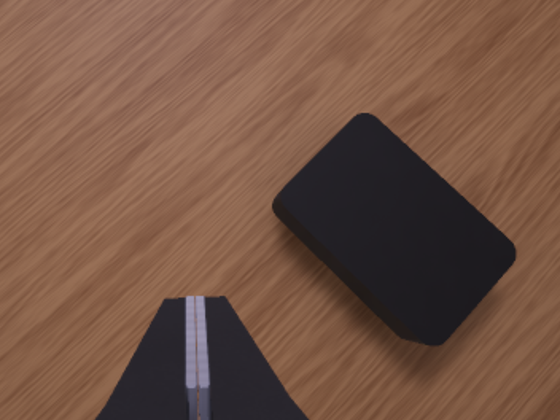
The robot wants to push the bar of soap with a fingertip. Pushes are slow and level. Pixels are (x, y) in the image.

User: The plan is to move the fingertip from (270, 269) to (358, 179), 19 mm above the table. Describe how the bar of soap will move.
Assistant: It slides, and turns clockwise by about 35° (seen from above).
